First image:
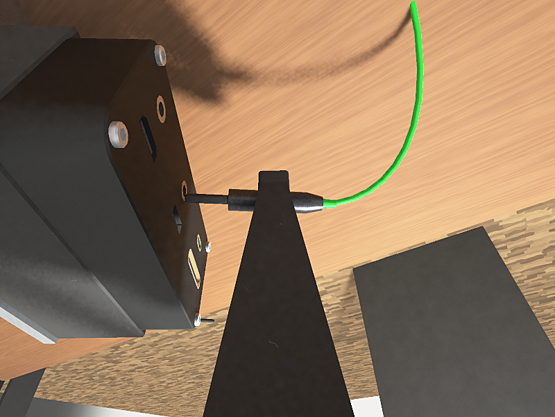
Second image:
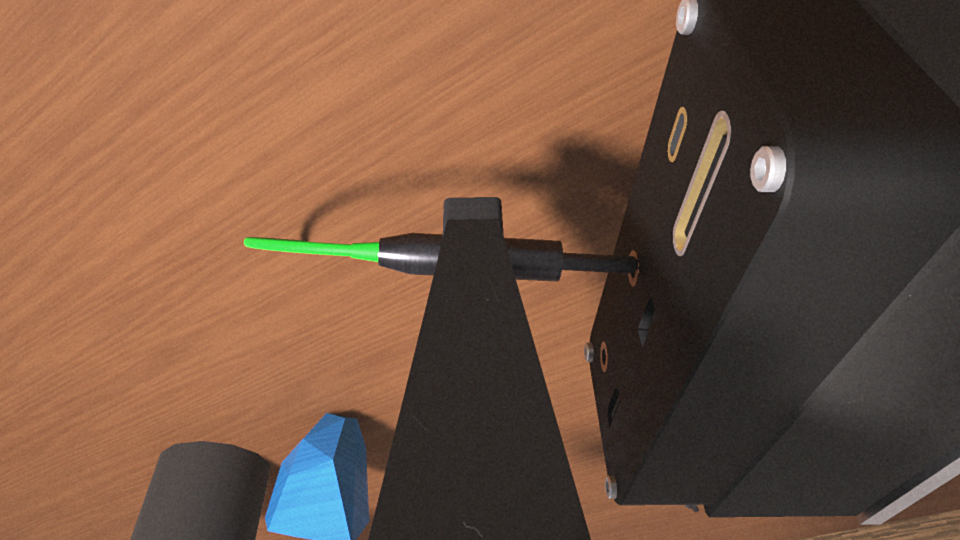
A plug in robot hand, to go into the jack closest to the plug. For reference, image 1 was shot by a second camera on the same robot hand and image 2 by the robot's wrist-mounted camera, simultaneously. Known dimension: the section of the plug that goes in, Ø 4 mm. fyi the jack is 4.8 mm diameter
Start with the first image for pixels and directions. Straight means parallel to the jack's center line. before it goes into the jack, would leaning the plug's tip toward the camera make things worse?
yes
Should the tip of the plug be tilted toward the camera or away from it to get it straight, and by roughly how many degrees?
Away from the camera, 3°
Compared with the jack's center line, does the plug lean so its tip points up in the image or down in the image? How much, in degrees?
Up, 2°
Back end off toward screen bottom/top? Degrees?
Toward screen bottom, 2°
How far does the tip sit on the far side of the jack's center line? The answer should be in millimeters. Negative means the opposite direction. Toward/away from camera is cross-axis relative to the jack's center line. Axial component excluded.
1.0
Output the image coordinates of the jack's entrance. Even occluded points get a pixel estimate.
(184, 190)
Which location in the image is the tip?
(185, 197)
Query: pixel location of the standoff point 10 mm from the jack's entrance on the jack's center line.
(208, 190)
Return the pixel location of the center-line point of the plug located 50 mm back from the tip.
(303, 202)
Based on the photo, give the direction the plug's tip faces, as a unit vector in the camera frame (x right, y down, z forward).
[-1.00, -0.04, -0.09]
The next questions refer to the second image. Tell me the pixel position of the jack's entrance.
(633, 268)
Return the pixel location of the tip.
(635, 265)
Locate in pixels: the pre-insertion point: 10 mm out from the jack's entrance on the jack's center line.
(590, 268)
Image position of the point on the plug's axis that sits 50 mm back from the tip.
(416, 253)
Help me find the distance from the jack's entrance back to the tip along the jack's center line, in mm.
0.2 mm
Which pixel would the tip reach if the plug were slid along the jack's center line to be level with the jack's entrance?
(636, 265)
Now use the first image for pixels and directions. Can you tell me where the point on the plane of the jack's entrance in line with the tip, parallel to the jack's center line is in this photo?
(185, 197)
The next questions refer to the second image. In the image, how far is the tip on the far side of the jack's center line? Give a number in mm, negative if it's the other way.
-3.0
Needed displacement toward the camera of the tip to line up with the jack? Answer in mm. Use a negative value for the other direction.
-3.0
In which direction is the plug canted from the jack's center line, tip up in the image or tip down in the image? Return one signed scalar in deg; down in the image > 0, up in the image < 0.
3
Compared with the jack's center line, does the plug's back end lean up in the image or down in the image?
Up
